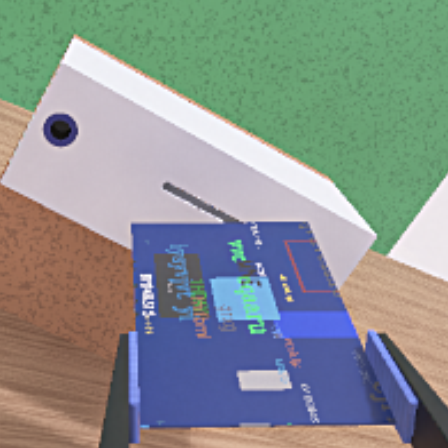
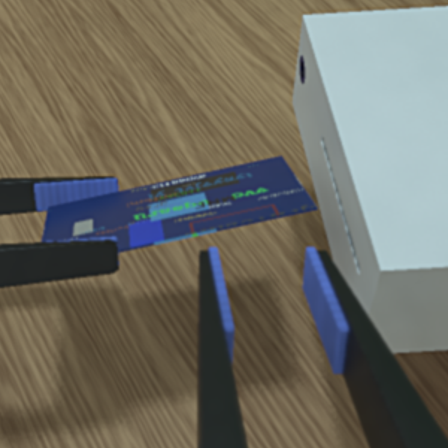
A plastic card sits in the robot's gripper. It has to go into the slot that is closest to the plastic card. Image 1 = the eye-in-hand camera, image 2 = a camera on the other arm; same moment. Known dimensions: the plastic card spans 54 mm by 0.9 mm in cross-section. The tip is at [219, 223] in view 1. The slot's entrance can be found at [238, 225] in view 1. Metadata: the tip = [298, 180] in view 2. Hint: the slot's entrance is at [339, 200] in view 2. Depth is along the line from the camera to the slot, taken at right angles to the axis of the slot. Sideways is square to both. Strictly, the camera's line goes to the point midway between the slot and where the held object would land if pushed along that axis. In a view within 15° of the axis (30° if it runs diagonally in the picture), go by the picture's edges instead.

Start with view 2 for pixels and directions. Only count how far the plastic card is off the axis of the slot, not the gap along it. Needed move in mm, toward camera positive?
6 mm
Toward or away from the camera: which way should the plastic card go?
Toward the camera
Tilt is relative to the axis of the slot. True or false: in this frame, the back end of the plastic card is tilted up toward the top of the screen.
False
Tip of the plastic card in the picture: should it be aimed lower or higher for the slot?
lower
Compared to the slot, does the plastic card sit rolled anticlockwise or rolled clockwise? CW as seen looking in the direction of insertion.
anticlockwise
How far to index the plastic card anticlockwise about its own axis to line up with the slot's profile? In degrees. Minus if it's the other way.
-29.2
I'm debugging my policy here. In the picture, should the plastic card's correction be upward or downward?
Downward
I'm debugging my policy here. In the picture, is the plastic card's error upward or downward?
Upward
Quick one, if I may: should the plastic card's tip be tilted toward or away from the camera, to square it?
Away
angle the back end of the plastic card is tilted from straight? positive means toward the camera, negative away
-2.6°
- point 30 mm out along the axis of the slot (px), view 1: [253, 262]
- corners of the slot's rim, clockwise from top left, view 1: [165, 181], [312, 260], [308, 266], [161, 188]
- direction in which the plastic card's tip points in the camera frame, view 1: [-0.02, -0.52, 0.86]
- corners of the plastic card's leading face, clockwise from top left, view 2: [282, 156], [316, 205], [317, 208], [283, 158]
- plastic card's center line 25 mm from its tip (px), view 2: [223, 196]
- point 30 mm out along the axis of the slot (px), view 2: [245, 205]
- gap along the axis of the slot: 11 mm
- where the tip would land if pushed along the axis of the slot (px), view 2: [333, 178]
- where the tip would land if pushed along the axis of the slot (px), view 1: [215, 210]
